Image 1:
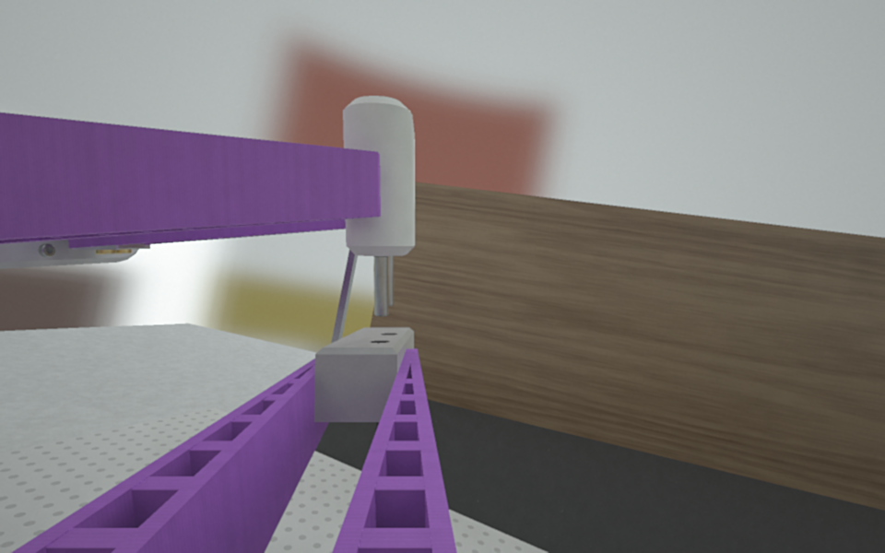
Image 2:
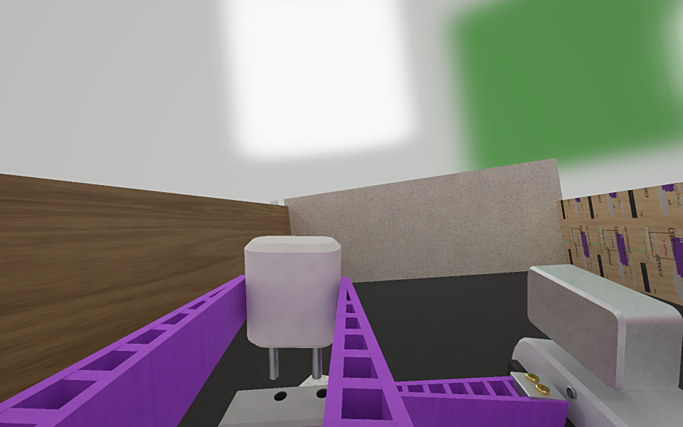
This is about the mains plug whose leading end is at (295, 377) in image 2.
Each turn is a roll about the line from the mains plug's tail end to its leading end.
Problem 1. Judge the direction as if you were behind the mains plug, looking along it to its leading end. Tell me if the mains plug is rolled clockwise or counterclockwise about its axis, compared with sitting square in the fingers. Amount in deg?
2° counterclockwise
